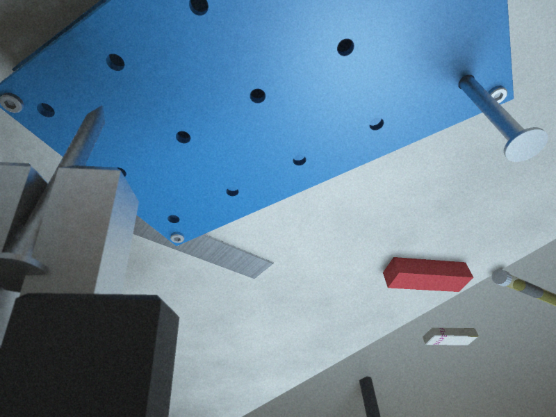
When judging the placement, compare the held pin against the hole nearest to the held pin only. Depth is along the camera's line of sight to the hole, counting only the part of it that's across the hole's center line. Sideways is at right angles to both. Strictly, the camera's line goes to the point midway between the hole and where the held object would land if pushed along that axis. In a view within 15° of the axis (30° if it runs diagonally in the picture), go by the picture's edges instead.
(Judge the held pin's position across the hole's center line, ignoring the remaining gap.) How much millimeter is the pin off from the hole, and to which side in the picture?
2.6 mm to the right
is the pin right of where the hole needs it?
yes
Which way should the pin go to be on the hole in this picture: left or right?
left
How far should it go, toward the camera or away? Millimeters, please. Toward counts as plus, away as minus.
+3.5 mm
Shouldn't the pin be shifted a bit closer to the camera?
Yes
